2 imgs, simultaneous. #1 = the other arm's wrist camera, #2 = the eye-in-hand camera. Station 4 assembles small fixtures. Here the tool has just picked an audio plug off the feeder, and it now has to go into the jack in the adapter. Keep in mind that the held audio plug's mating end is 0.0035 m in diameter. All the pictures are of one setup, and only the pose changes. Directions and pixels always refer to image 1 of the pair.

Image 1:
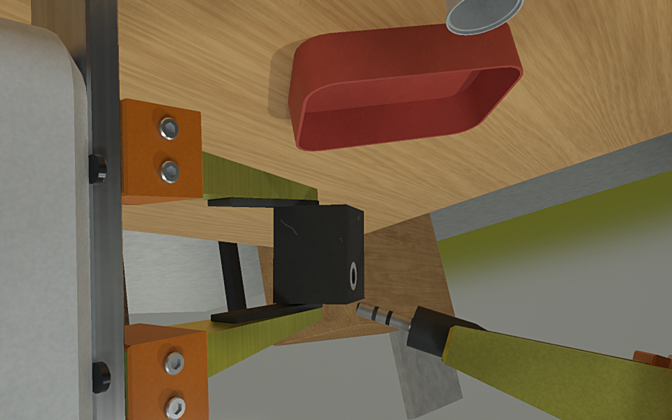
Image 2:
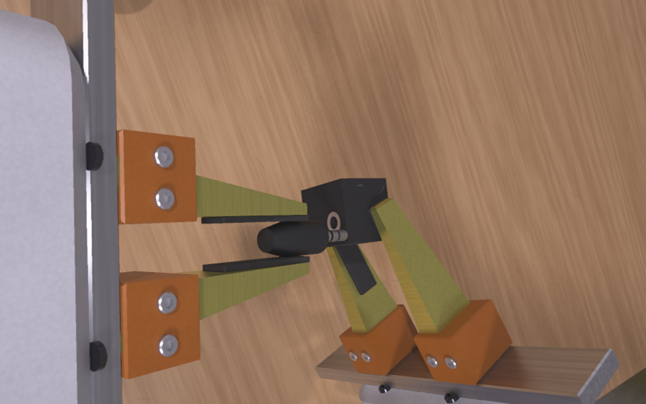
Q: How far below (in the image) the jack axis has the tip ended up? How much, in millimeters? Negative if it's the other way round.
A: 7.8
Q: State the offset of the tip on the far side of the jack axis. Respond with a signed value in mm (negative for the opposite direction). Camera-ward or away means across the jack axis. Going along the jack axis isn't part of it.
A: -4.2
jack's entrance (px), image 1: (353, 276)

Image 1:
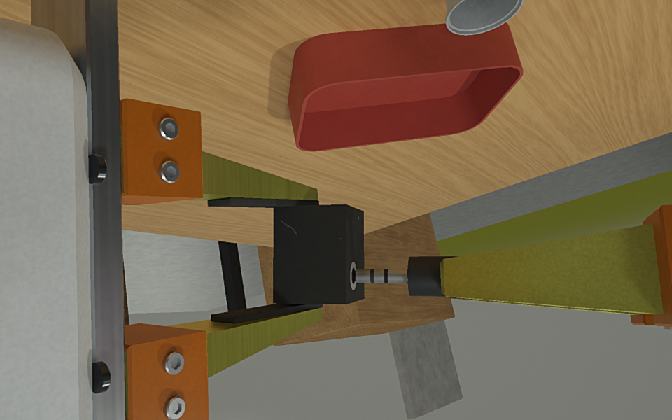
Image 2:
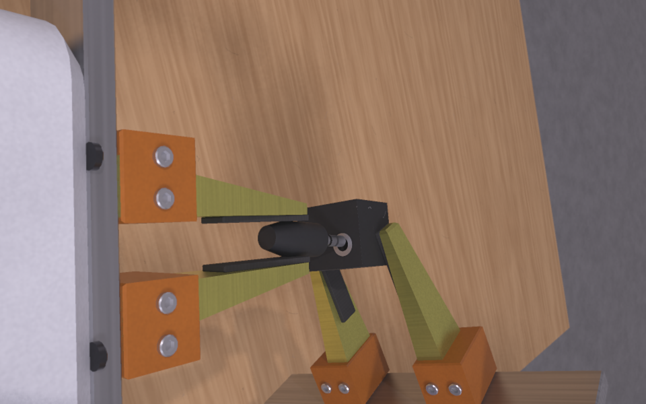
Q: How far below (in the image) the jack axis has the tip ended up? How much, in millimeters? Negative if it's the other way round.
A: 0.0
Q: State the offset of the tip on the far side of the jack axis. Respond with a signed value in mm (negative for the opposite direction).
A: 1.1
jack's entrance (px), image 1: (353, 276)
